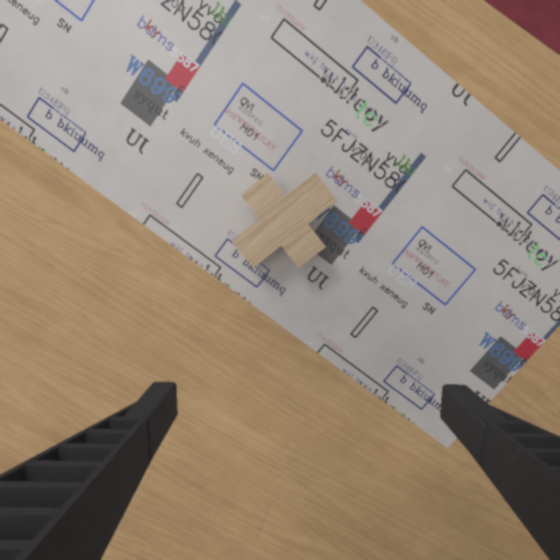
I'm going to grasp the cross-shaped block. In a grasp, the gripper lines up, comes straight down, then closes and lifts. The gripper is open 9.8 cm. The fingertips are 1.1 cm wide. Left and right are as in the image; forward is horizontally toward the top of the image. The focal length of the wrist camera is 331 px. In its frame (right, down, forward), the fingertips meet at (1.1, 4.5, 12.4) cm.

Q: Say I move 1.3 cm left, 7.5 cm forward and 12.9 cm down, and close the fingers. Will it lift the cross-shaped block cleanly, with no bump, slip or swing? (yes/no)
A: yes

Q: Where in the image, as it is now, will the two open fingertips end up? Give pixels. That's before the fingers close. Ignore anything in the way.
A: (210, 213) and (345, 214)

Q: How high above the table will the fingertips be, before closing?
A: 2.6 cm
